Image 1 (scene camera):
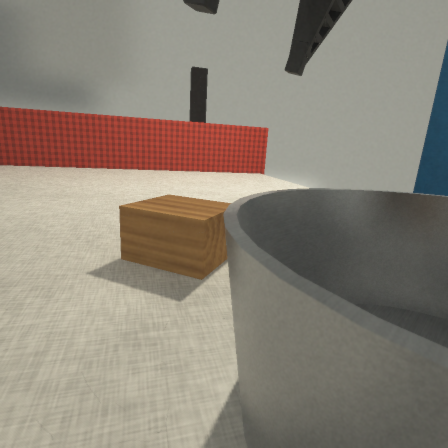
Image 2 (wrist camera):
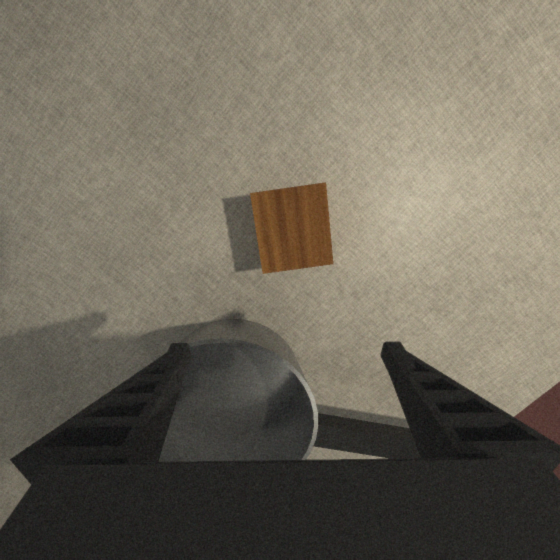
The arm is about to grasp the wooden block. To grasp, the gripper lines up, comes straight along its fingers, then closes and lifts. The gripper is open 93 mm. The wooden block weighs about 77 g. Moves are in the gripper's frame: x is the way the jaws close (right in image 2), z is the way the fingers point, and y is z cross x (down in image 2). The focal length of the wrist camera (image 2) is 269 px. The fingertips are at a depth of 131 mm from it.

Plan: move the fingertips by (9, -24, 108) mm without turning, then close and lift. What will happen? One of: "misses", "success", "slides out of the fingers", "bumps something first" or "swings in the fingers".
success

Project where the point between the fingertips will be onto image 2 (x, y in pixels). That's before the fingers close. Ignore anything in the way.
(293, 230)
